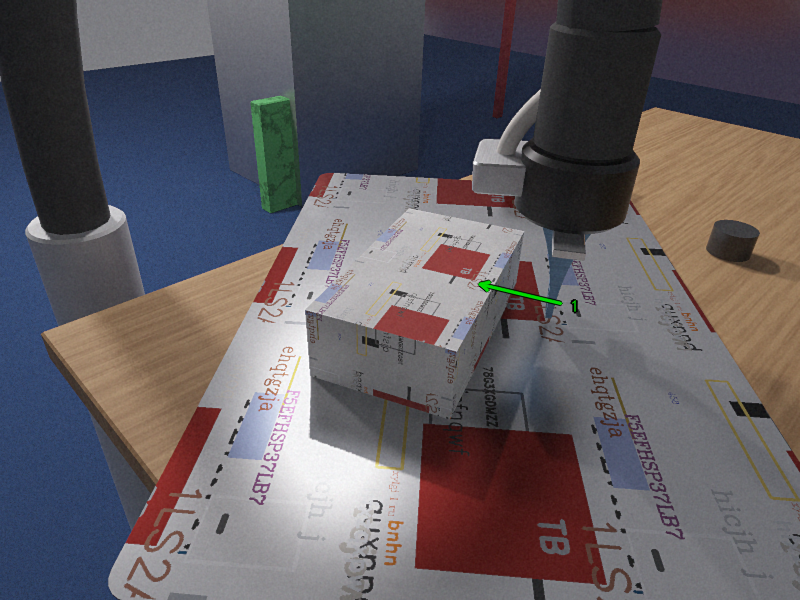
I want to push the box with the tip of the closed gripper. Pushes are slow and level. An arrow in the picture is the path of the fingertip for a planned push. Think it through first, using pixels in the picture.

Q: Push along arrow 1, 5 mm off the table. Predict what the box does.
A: Center of mass: (426, 297)
Path: (560, 303) to (480, 284)
Looking along the push, its line passes 76 mm right of the center of mass.
Pushing on the right turns it counterclockwise.
Answer: It slides, and turns counterclockwise by about 15° (seen from above).
